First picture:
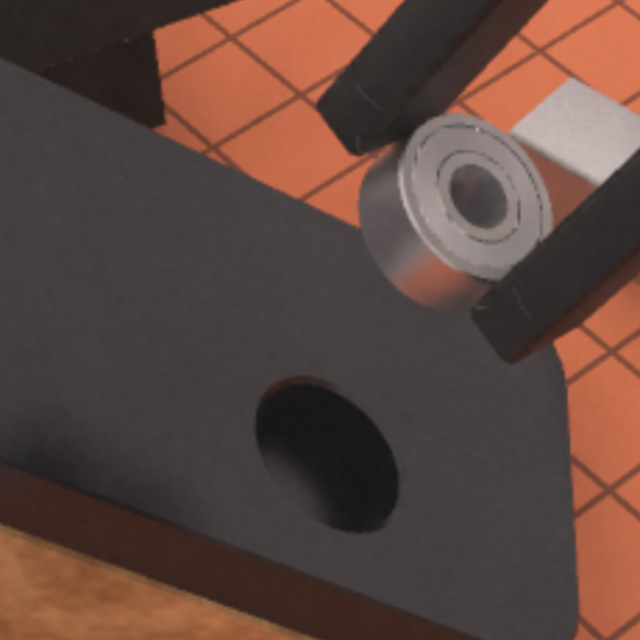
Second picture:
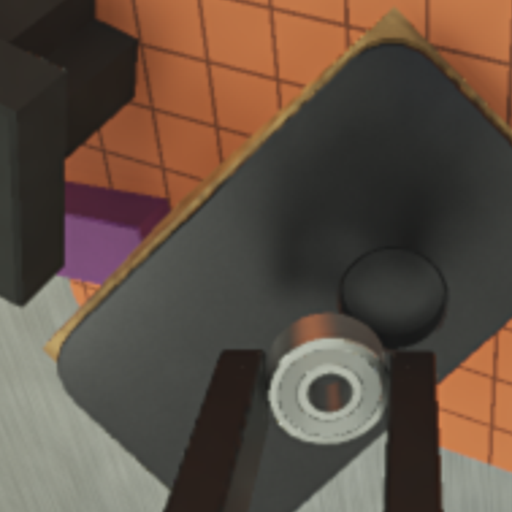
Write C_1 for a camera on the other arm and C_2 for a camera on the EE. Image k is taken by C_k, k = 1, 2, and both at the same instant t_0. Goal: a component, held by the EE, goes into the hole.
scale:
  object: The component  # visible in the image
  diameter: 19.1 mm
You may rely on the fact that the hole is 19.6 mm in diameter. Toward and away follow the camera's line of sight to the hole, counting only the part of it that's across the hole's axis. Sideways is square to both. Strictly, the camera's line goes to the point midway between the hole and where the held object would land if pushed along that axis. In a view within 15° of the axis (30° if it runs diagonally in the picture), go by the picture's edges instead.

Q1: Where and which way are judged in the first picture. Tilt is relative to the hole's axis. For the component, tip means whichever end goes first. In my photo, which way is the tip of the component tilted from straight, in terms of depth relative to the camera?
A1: Away from the camera

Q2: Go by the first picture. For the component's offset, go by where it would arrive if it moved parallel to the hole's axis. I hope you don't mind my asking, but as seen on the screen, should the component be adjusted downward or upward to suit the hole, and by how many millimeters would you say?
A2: Downward, 10.3 mm

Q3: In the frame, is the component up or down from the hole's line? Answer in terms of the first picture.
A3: It's up from the line in the frame.

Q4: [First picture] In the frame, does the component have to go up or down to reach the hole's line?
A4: It has to go down in the frame.

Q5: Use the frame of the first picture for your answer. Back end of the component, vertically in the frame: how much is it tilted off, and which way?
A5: 6°, down

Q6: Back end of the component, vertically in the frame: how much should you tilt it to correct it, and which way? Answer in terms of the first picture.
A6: 6°, up
